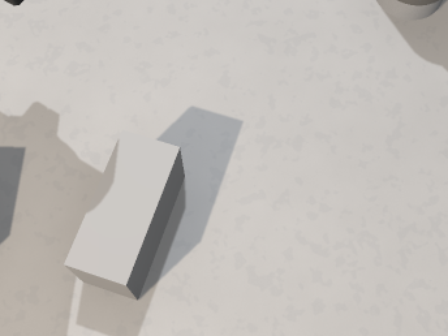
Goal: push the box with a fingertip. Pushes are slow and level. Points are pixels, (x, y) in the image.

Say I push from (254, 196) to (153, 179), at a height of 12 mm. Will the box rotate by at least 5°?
Yes.

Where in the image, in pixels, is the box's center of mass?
(130, 216)

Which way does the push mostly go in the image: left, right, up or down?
left
